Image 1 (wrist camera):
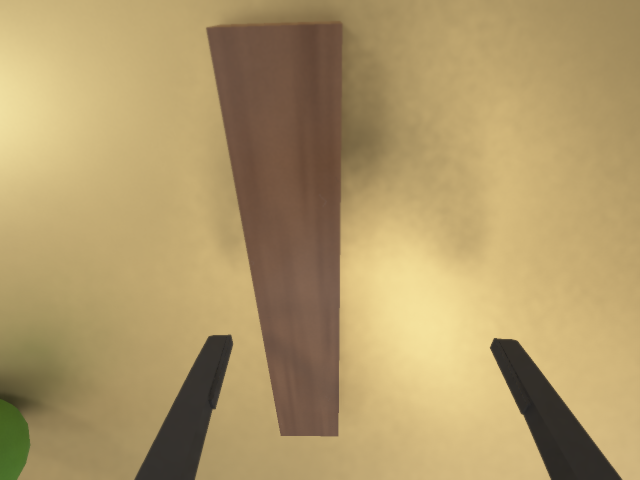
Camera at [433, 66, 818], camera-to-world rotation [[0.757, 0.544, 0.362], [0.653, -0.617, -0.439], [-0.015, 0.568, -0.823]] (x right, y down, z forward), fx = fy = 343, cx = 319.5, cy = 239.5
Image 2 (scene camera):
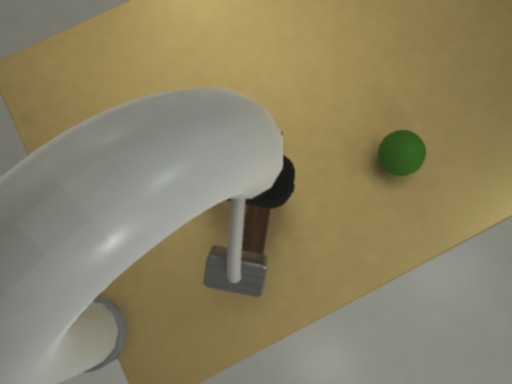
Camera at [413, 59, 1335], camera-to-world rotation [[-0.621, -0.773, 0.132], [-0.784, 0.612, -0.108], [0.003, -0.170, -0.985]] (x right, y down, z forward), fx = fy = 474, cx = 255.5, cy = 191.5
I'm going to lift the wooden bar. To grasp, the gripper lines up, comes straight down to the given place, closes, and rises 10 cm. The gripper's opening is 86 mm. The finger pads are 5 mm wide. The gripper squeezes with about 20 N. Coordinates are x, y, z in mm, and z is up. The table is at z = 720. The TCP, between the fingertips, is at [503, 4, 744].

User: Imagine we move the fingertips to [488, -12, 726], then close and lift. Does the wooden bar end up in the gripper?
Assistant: Yes

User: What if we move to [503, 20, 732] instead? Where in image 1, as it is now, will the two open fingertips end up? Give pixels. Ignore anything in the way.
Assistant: [265, 288] and [520, 291]

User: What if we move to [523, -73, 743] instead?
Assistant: [177, 440] and [366, 443]

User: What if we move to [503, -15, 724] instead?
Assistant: [218, 322] and [430, 325]
